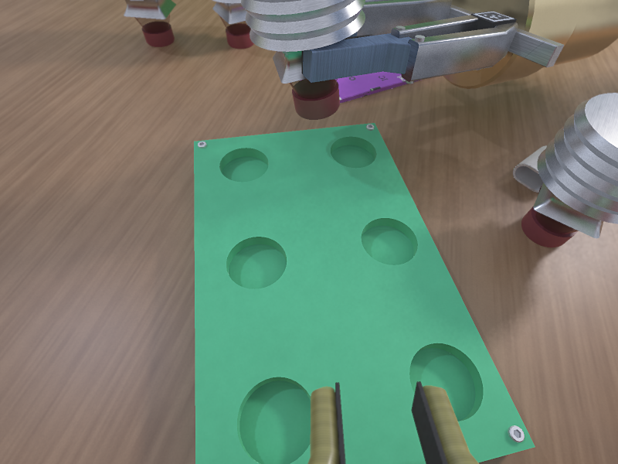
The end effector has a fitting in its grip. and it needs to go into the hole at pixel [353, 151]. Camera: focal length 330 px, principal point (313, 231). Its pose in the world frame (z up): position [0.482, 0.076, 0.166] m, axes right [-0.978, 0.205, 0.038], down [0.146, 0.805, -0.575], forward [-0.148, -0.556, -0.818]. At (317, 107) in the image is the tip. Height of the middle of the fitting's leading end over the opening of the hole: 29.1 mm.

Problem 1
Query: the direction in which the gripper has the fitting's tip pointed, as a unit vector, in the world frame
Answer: [-0.15, 0.08, -0.98]
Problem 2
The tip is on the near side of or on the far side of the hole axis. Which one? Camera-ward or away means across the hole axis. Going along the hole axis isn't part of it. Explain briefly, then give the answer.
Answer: Tip at (317, 107), hole at (353, 151)
Gap along the axis ≈ 29.1 mm
Pushed straight in, it lands at (315, 145)
Its miss has a component of 2.3 px to the far side
Scale that way ≈ 0.99 px/mm
Offset = 2.3 / 0.99 = 2.3 mm
=> Far side
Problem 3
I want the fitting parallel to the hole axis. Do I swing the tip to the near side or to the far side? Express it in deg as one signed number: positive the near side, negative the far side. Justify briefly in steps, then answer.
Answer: If it were straight, the fitting would be seen about 56° from end-on
It's seen about 59° from end-on
Its top leans 59 - 56 = 3° to the far side, so its tip points to the near side
=> -3
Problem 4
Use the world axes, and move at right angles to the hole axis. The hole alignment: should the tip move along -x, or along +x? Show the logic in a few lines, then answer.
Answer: Move right ≈ 25.8 mm, along [-0.95, 0.31, 0.00]
Move to the far side ≈ -2.3 mm, along [-0.31, -0.95, 0.00]
x: 25.8 × -0.95 + -2.3 × -0.31 = -23.8 mm
=> -x
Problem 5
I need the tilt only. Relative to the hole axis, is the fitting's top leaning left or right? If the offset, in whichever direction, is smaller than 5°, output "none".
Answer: Left
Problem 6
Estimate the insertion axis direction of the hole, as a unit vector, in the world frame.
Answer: [0.00, 0.00, -1.00]
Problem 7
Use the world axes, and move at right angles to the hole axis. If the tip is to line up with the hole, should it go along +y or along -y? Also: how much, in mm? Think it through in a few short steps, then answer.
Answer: Move right ≈ 25.8 mm, along [-0.95, 0.31, 0.00]
Move to the far side ≈ -2.3 mm, along [-0.31, -0.95, 0.00]
y: 25.8 × 0.31 + -2.3 × -0.95 = 10.2 mm
=> +y, 10.2 mm
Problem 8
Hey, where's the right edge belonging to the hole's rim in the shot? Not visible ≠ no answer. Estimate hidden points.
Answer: (376, 154)
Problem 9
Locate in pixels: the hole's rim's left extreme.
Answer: (330, 149)
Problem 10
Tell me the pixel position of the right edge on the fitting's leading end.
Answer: (338, 106)
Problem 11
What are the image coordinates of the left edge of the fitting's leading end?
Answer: (296, 108)
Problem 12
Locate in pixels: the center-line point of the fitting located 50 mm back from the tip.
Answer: (305, 14)
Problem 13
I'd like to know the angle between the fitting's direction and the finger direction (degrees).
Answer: 100°
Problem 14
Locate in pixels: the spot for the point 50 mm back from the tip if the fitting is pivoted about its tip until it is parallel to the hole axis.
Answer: (322, 15)
